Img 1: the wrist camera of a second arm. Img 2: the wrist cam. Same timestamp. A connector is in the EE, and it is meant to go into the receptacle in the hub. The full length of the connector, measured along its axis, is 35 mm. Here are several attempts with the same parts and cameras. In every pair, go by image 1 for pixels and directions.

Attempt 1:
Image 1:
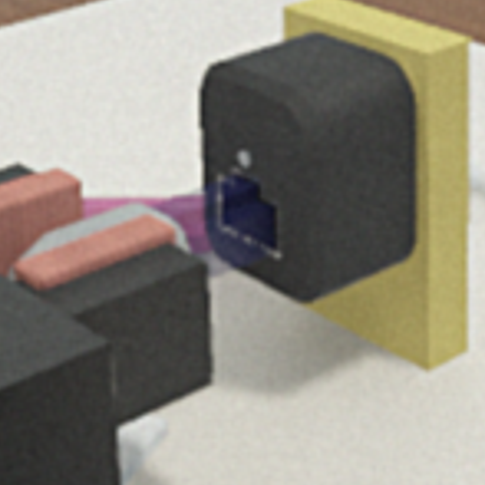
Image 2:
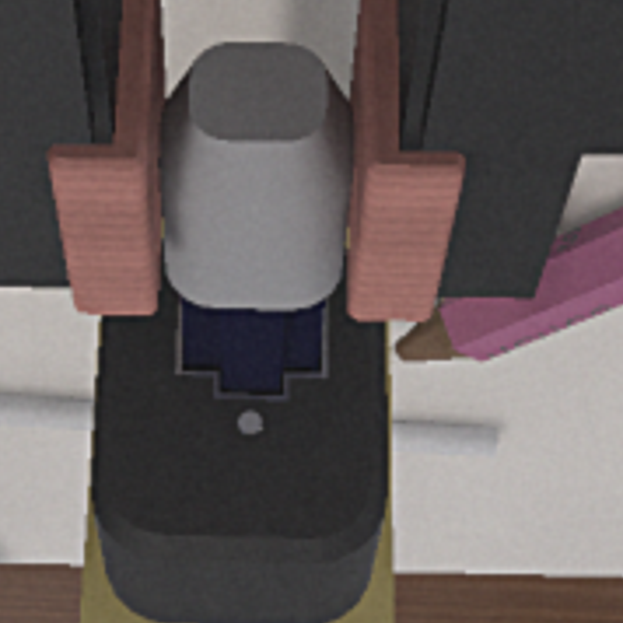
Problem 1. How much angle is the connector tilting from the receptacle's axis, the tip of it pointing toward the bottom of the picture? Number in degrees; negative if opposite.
0.0

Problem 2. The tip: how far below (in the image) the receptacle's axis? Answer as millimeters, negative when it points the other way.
0.0

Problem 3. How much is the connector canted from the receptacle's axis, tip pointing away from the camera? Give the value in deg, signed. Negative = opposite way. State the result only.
0.0

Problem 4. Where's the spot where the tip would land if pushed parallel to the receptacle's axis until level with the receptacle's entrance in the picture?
(248, 216)

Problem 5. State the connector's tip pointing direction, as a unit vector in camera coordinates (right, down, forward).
[0.77, -0.24, 0.59]

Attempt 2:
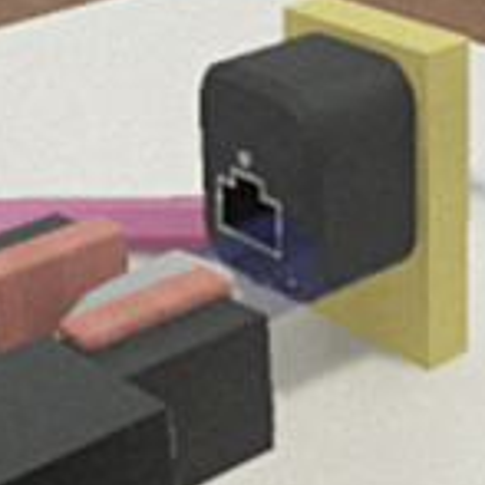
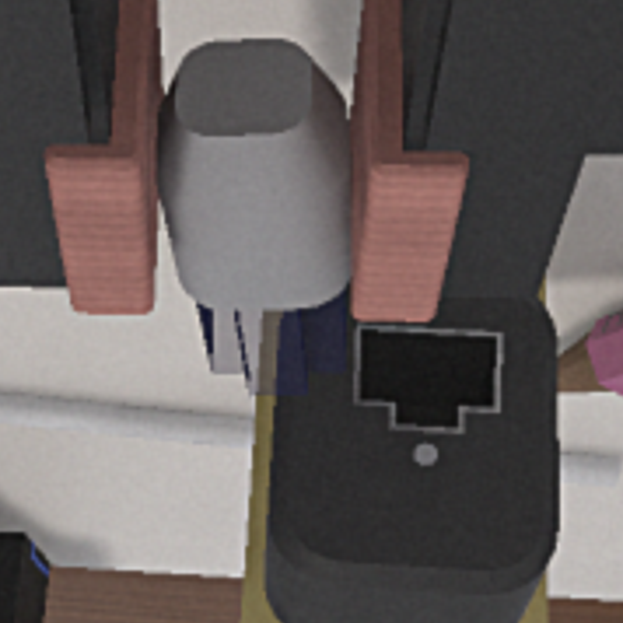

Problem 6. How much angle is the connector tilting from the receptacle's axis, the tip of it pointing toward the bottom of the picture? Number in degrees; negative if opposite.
-4.2

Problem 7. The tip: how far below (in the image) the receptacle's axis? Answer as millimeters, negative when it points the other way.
6.8

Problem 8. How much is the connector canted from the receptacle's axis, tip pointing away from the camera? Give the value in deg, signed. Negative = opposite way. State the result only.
3.9

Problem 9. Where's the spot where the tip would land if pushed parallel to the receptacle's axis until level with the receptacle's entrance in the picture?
(314, 244)

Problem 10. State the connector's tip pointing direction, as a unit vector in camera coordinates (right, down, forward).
[0.70, -0.29, 0.65]

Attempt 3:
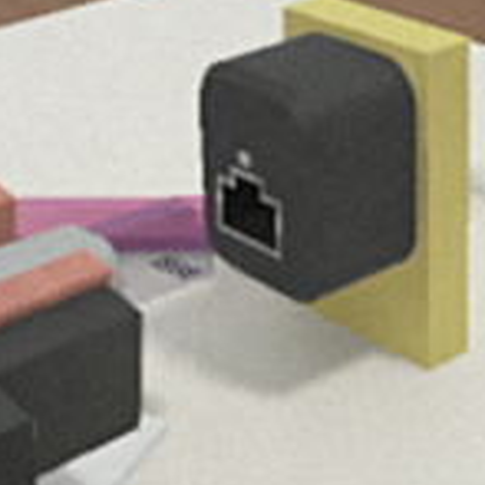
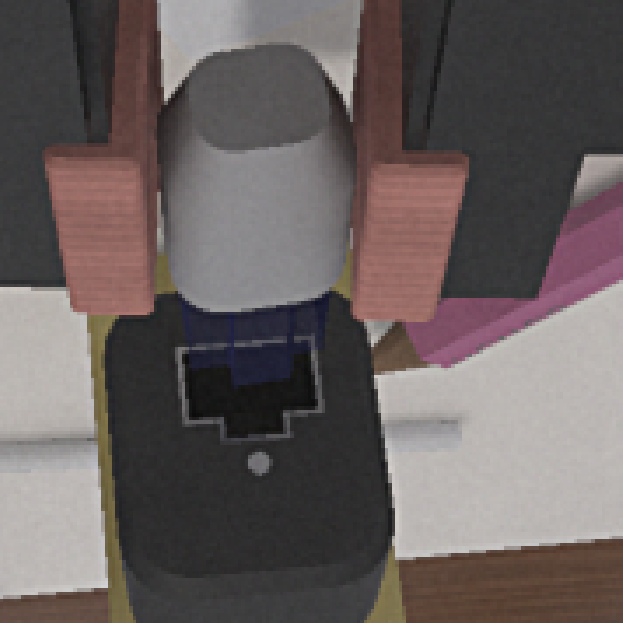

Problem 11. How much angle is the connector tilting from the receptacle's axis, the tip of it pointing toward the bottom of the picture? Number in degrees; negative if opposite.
1.1

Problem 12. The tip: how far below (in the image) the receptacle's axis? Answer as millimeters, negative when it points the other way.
0.0

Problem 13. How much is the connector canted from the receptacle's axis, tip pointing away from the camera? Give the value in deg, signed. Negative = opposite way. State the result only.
0.7

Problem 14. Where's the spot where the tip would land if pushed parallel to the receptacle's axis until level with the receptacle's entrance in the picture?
(248, 216)

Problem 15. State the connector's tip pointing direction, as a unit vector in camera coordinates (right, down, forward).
[0.77, -0.22, 0.60]

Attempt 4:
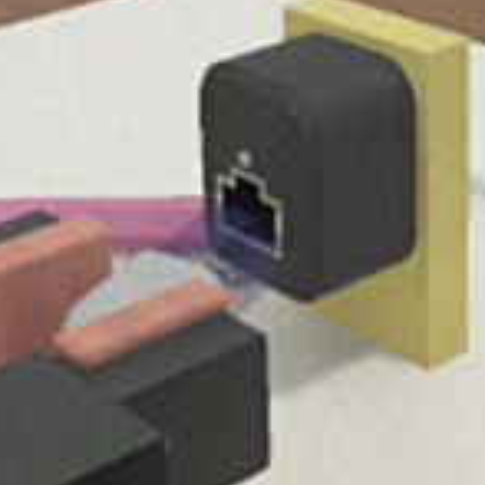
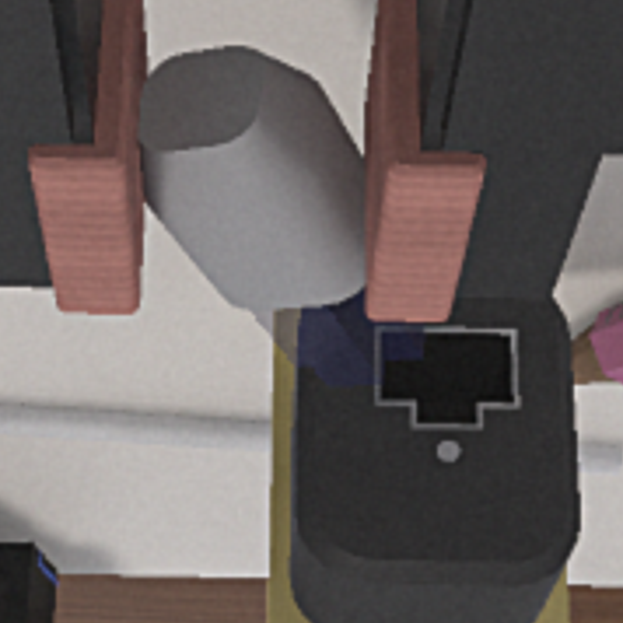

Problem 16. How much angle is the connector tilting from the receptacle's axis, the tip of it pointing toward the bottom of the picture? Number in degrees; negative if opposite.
-12.0

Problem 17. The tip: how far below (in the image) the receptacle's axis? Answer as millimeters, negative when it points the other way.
3.4

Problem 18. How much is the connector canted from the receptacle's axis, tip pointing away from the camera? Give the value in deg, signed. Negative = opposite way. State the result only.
19.4

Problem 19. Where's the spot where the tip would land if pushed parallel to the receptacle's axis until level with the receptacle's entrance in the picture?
(288, 227)

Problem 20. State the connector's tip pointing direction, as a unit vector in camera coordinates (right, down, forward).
[0.46, -0.32, 0.82]

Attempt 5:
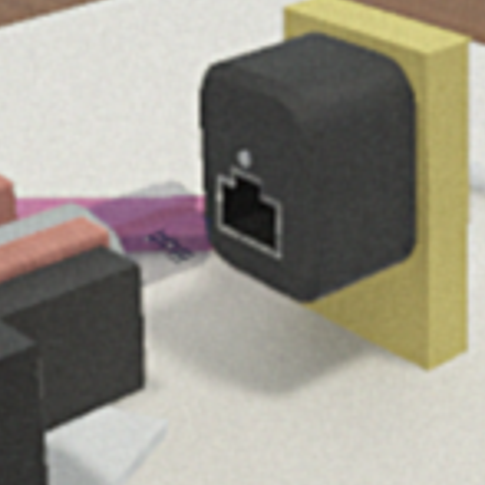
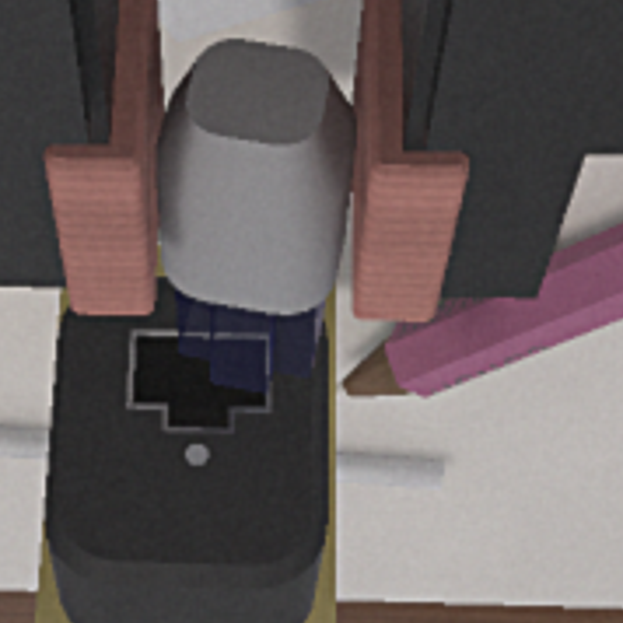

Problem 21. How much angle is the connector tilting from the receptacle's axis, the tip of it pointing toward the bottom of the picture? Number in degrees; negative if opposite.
0.3

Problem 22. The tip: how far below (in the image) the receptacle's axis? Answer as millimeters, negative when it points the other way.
-2.5

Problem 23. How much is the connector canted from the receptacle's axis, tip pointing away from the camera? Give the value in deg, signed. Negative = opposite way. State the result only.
1.6

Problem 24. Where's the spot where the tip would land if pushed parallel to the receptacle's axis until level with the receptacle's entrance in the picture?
(228, 204)

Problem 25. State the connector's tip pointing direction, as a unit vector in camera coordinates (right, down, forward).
[0.76, -0.23, 0.61]

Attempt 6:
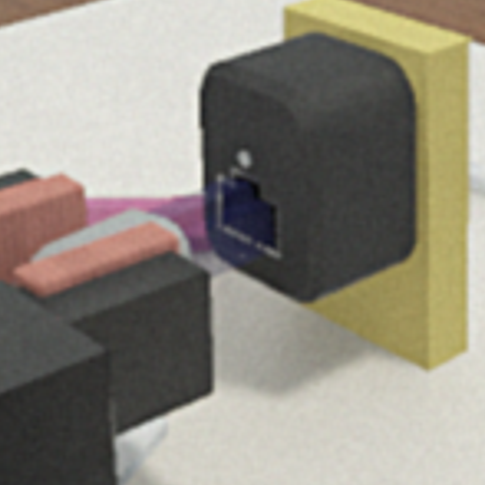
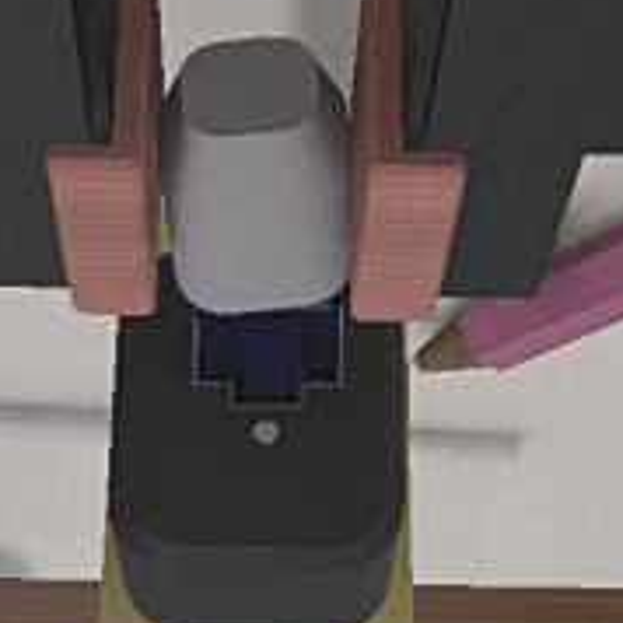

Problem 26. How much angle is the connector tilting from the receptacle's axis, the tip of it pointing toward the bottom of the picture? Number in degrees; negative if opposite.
-2.5

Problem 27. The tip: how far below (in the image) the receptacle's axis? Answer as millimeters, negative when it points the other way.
-0.1

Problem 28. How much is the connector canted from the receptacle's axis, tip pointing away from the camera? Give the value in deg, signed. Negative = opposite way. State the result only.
1.4

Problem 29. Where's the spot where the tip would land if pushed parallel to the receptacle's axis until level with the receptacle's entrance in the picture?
(248, 216)

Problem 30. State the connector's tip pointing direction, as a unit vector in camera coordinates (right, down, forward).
[0.74, -0.28, 0.61]
